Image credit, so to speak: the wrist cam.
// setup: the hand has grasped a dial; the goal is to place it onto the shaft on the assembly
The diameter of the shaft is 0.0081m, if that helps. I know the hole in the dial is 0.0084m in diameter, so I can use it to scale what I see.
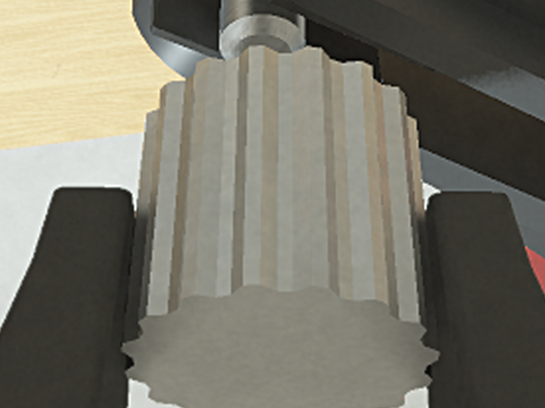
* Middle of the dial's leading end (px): [279, 137]
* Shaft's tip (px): [262, 55]
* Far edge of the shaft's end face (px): [262, 74]
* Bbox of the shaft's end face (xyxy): [232, 34, 291, 74]
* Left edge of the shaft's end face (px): [232, 54]
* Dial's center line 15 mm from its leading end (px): [279, 286]
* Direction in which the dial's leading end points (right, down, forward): [0.02, -0.77, 0.63]
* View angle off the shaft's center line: 47°
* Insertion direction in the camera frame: [0.02, -0.77, 0.64]
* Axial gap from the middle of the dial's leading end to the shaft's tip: 9.7 mm
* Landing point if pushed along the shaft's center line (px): [279, 56]
